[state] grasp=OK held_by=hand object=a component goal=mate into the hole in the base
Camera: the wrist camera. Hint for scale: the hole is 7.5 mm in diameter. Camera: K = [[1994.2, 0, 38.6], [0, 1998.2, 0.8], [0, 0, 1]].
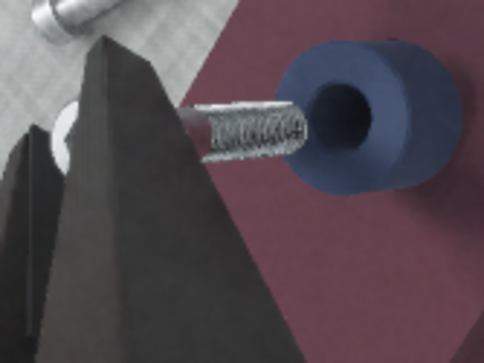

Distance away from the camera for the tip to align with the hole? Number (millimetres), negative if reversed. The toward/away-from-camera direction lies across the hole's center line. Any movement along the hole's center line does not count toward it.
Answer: -6
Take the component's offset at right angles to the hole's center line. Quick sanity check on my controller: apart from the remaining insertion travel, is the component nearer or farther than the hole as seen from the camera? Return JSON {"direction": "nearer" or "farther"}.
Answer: {"direction": "farther"}
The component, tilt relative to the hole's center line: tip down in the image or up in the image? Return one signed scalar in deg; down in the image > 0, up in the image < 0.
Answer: 0
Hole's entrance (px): (339, 117)
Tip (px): (285, 128)
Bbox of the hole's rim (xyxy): [308, 83, 370, 152]
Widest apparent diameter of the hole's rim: 69 px
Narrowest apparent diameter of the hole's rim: 61 px
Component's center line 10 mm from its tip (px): (239, 131)
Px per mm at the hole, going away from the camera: 8.2
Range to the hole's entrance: 22.0 cm
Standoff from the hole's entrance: 1 mm
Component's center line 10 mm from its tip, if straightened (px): (239, 131)
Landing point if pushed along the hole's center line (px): (290, 127)
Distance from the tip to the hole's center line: 6 mm
